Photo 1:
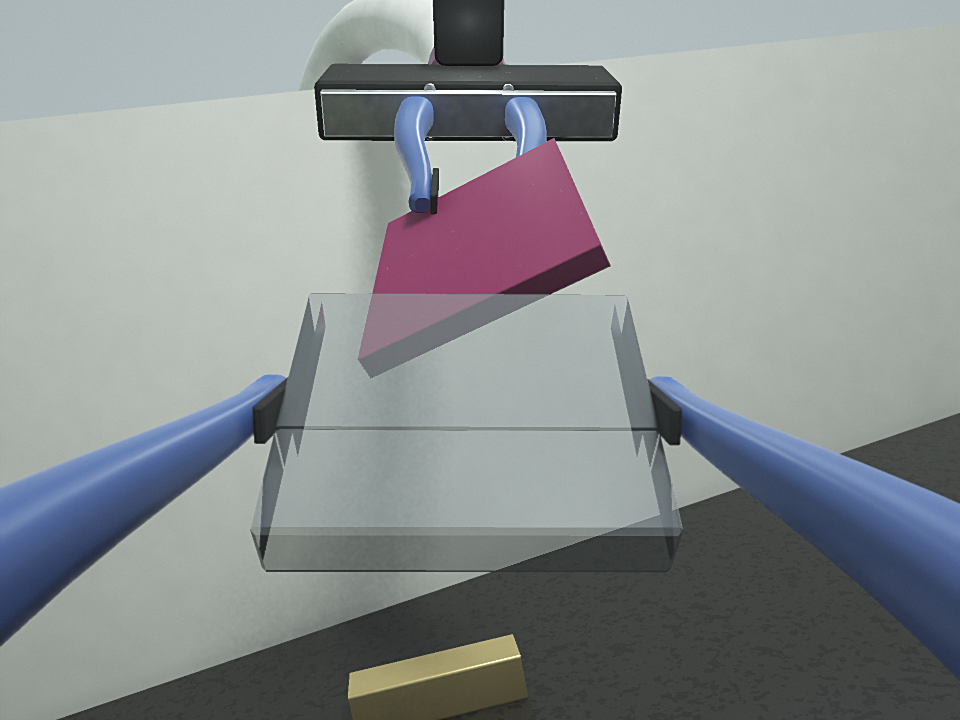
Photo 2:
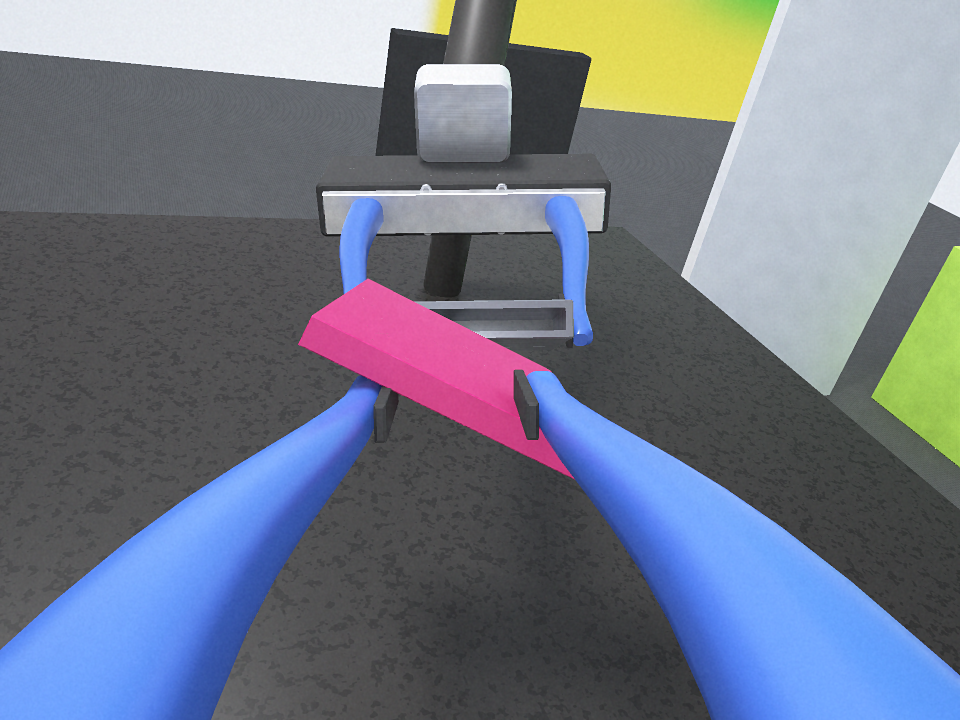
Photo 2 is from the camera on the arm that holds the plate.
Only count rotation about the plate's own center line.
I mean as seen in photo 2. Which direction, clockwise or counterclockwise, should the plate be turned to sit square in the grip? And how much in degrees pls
28° counterclockwise
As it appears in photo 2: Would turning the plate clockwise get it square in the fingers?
No
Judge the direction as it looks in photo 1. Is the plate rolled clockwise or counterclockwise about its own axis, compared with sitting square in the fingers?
Counterclockwise
